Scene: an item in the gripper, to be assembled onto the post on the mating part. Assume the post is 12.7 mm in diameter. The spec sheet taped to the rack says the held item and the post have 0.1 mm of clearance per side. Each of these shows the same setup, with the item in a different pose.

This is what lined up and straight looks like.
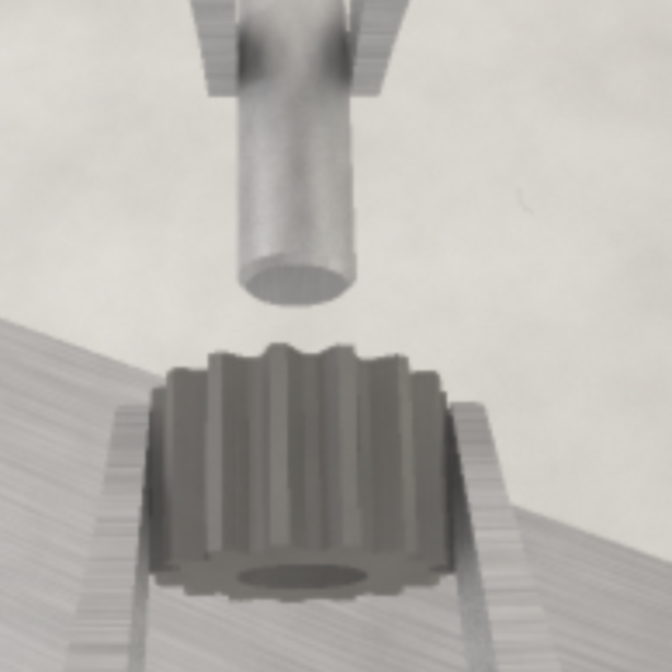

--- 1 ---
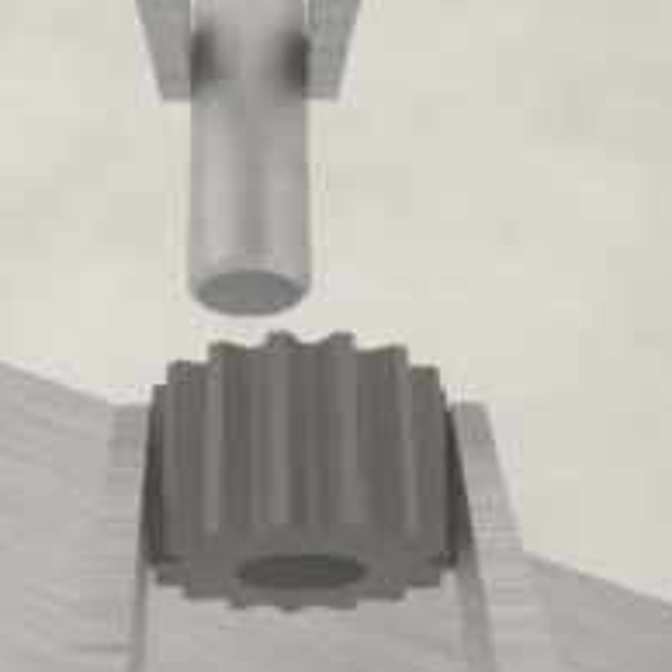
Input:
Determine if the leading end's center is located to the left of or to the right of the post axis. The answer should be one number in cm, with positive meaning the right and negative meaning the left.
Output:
0.49

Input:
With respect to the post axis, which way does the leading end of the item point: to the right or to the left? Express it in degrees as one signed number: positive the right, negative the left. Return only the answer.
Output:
0.0
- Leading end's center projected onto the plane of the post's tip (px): [297, 318]

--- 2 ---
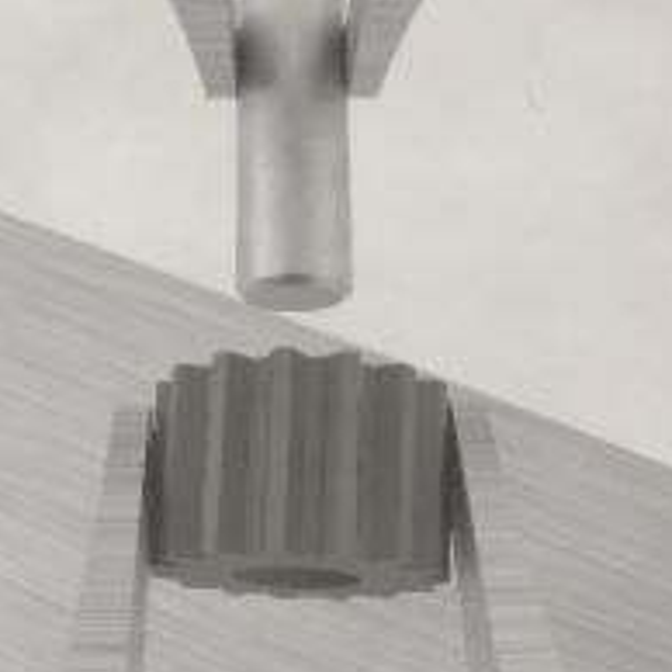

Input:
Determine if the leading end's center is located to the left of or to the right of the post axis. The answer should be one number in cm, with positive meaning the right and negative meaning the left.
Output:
0.08

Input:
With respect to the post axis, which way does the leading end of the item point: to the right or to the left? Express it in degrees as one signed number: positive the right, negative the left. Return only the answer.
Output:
3.0
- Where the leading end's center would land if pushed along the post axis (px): [302, 284]

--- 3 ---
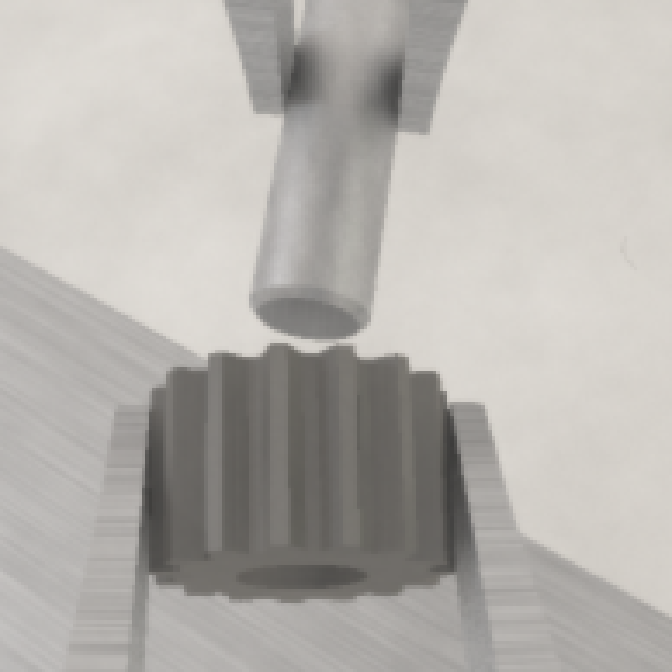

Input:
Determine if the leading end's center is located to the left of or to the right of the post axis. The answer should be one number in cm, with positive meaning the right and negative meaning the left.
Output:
0.04

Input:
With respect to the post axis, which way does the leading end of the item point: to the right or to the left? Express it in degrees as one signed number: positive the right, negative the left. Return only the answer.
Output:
-9.7
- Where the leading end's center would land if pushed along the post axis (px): [310, 328]

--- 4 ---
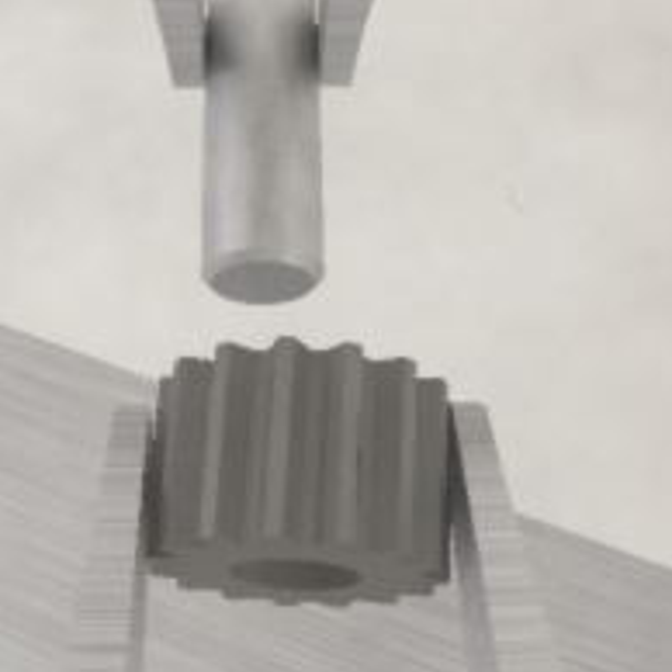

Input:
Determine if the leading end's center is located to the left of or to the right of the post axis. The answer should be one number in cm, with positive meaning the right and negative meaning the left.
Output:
0.42

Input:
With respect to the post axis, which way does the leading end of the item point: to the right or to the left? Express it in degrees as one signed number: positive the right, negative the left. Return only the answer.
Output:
4.2
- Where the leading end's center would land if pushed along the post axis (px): [304, 302]

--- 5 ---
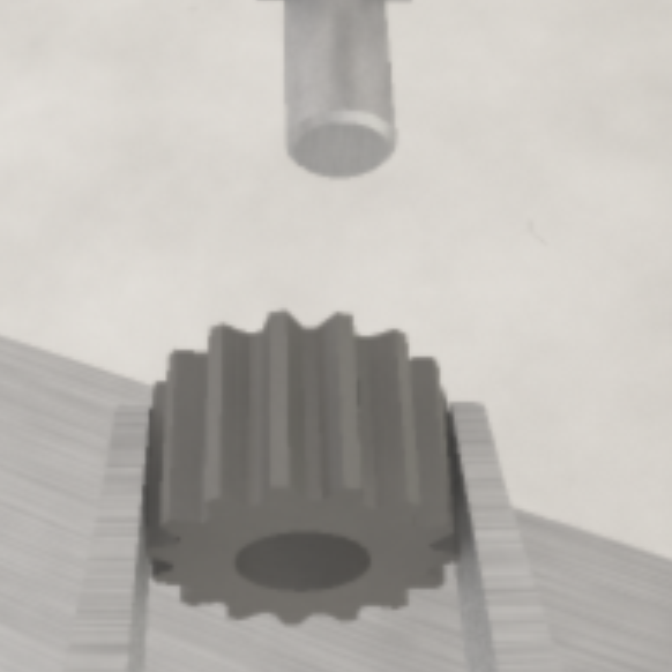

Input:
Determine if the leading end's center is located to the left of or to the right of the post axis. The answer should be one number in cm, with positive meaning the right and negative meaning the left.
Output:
-0.54

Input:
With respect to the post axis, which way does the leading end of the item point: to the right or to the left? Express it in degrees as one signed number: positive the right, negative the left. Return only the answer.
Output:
-0.3
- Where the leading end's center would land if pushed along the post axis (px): [294, 157]

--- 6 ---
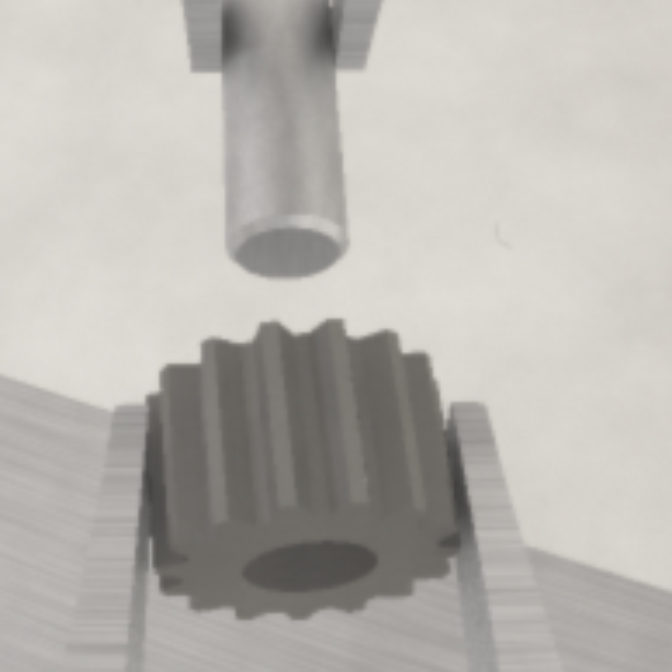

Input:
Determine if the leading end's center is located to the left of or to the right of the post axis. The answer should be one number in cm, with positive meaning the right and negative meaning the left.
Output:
-0.04

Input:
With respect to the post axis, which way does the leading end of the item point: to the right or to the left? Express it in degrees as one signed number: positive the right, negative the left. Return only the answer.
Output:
-3.0
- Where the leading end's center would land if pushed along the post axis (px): [285, 282]
